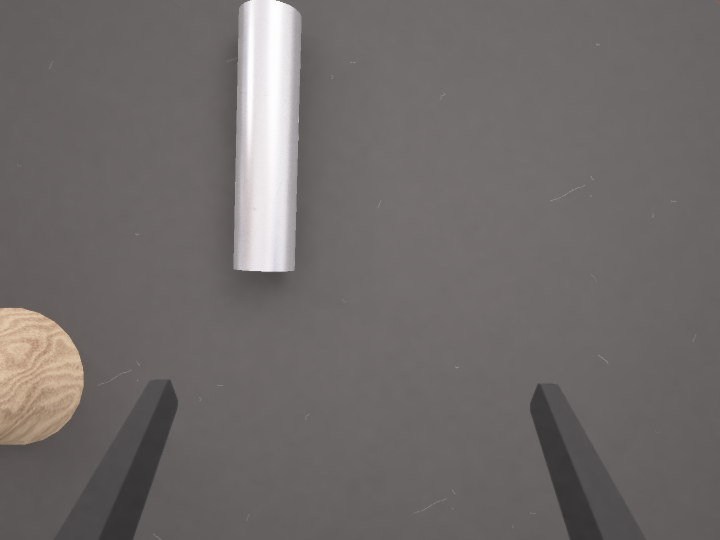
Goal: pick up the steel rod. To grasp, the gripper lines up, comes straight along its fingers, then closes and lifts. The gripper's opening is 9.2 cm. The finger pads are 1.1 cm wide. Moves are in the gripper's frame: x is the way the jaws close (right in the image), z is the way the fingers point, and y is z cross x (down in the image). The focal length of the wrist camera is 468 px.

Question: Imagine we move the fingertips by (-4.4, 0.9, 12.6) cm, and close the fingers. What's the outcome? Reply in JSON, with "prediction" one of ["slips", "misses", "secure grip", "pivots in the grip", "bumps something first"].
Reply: {"prediction": "secure grip"}
